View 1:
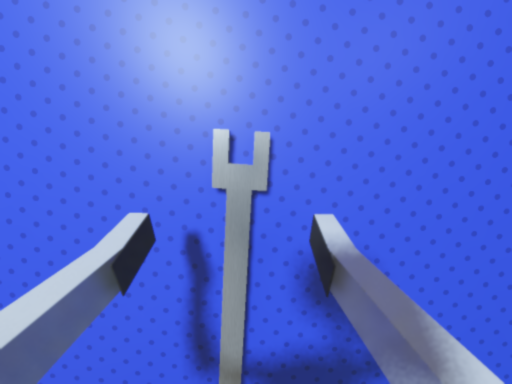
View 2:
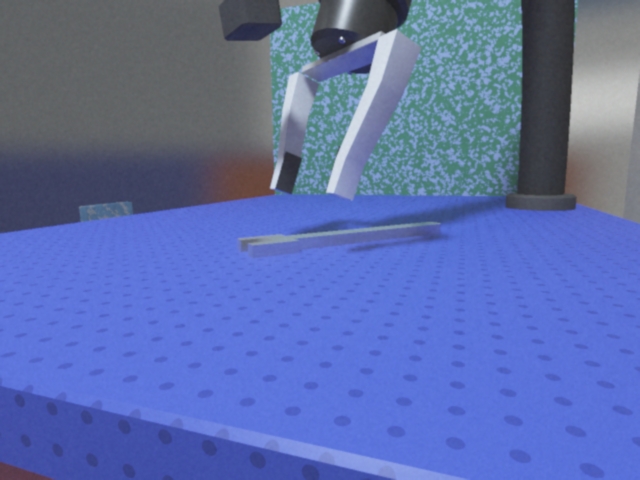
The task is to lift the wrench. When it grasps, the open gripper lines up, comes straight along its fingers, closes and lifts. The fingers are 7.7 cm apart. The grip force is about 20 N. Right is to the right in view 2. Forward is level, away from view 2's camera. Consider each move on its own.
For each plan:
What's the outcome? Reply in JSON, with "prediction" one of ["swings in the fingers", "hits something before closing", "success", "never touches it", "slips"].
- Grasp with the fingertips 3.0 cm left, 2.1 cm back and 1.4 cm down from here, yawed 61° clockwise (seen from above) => {"prediction": "never touches it"}
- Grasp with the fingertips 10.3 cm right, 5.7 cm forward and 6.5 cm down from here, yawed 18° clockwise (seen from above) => {"prediction": "hits something before closing"}
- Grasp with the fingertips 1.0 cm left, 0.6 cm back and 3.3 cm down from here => {"prediction": "success"}
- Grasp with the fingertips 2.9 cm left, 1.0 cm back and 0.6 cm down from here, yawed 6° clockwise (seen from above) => {"prediction": "never touches it"}
